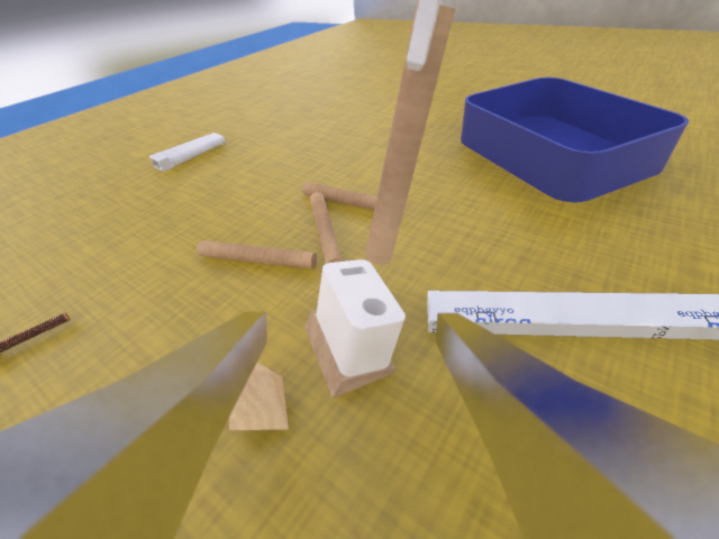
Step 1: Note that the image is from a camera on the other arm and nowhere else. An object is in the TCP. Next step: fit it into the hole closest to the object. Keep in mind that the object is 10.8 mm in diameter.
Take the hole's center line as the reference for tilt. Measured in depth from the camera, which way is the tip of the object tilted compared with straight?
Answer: Toward the camera

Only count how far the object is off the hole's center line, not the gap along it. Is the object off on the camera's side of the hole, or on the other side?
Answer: the other side

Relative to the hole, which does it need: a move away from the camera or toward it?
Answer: toward

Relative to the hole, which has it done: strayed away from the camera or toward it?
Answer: away

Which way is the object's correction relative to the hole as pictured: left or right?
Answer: Right

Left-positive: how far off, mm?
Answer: 4 mm

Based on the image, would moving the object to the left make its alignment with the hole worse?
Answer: Yes
